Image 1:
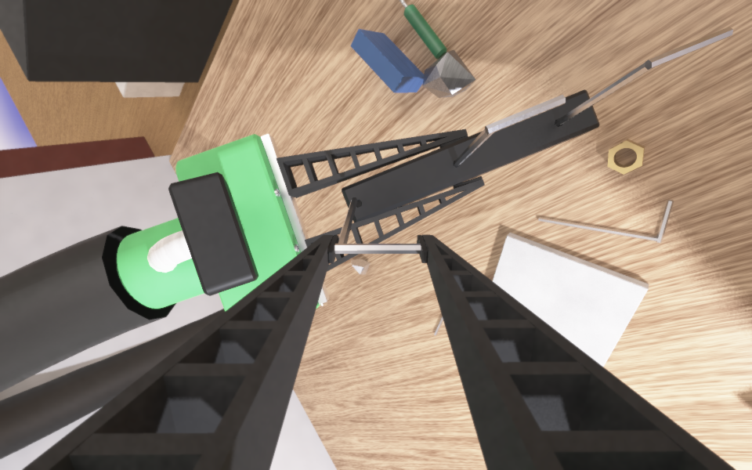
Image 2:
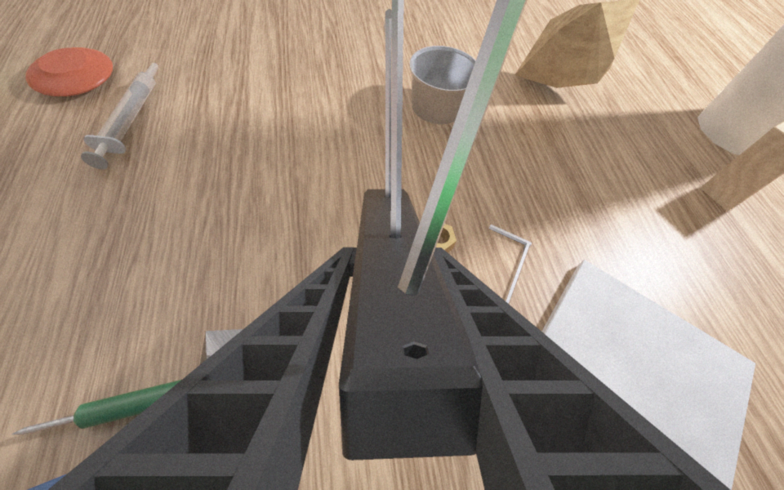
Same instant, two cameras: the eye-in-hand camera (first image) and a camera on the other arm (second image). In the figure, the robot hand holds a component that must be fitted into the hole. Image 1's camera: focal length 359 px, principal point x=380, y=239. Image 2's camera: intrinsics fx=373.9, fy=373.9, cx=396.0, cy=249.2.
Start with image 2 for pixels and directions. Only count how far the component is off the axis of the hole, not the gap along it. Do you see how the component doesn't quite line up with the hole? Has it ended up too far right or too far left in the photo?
It's ended up too far left.
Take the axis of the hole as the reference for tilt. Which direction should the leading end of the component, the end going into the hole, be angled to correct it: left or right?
right
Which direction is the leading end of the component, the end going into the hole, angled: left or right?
left
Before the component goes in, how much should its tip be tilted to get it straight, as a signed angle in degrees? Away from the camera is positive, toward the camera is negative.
-2°
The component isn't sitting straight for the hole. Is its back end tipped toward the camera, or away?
Toward
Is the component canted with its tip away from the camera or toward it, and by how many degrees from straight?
Tip away from the camera, 2°
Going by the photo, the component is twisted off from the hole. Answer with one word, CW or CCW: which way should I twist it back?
CCW
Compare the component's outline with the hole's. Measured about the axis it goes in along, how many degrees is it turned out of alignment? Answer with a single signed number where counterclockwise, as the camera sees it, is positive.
-22 degrees
